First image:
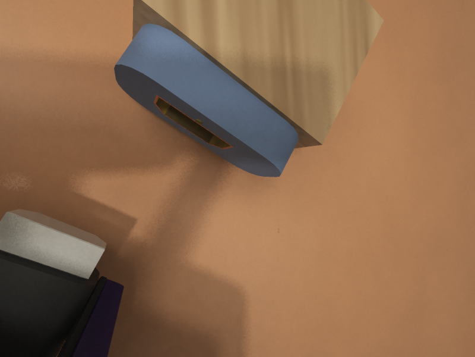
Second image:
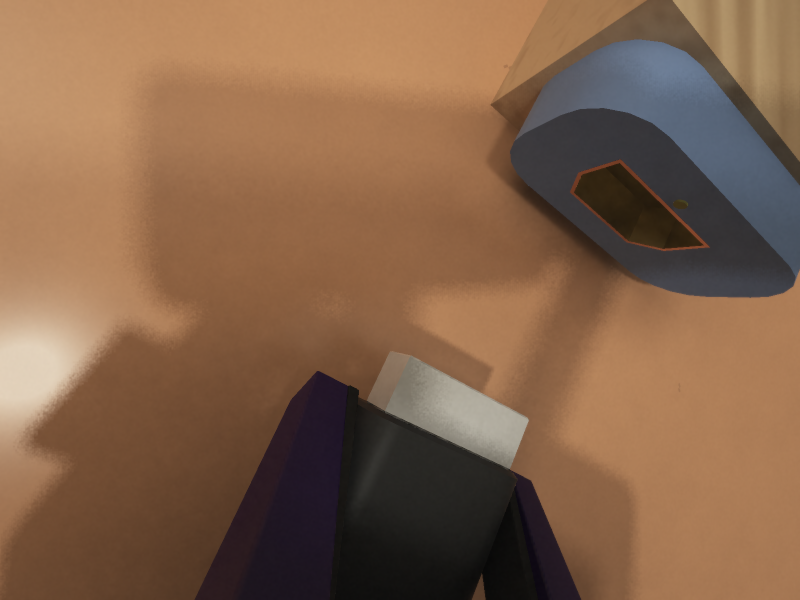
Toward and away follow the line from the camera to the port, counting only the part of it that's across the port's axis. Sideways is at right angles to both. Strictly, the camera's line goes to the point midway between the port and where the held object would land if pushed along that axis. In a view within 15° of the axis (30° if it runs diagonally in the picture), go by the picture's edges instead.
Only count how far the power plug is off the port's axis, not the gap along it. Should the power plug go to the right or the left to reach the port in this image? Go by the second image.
The right
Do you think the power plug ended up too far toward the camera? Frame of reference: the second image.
Yes
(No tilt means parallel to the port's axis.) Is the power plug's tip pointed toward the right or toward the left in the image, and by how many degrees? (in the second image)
Toward the left, 3.4°
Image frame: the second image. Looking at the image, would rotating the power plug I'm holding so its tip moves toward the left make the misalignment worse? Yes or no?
Yes
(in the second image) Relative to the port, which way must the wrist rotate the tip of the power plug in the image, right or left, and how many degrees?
Right, 3.4 degrees
